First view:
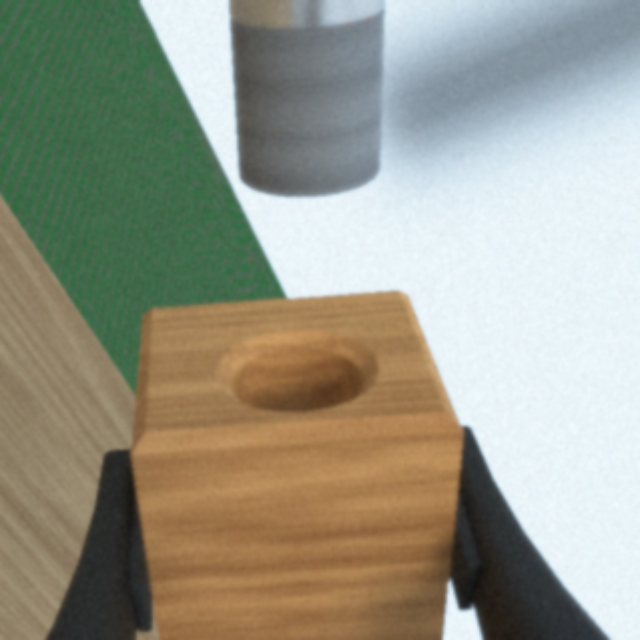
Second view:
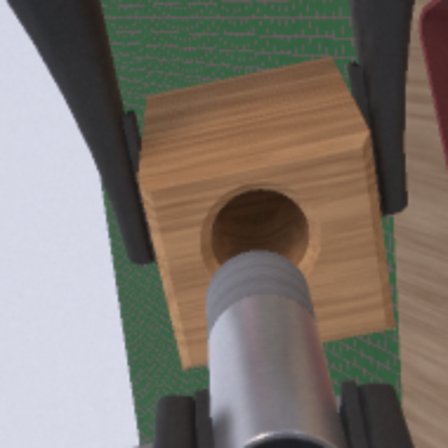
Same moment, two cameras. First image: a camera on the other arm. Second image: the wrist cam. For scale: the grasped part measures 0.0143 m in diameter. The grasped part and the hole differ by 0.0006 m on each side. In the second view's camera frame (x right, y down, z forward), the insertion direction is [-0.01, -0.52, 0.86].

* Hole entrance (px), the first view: (296, 368)
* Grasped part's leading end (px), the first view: (308, 174)
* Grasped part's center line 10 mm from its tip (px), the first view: (307, 70)
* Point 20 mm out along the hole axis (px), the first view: (292, 200)
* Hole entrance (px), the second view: (260, 241)
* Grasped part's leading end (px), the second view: (257, 298)
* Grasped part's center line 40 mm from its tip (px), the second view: (278, 443)
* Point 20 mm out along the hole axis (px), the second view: (269, 291)
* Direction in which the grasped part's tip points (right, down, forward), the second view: [-0.01, -0.52, 0.86]
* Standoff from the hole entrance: 22.8 mm
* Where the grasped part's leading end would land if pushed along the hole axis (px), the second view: (249, 240)
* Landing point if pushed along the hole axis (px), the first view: (311, 369)
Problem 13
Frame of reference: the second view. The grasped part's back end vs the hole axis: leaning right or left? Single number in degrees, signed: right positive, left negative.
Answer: 0
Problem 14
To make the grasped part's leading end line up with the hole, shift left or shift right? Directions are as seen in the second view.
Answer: Right
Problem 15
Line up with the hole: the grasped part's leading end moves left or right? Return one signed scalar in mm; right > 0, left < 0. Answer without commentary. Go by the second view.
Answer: 1.7
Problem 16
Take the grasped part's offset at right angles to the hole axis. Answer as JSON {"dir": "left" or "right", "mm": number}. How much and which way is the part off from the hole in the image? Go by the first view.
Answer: {"dir": "right", "mm": 1.7}
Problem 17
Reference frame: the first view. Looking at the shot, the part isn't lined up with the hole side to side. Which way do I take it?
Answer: Left
